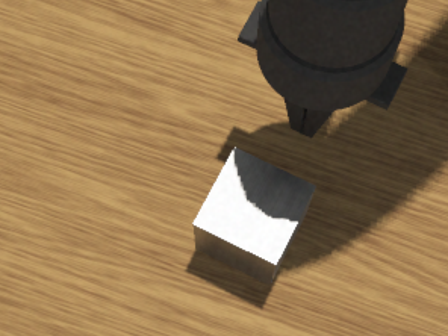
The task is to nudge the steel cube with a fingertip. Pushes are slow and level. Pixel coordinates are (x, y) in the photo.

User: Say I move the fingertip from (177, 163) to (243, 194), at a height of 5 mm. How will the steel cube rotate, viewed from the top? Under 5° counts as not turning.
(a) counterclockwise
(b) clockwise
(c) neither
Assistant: b
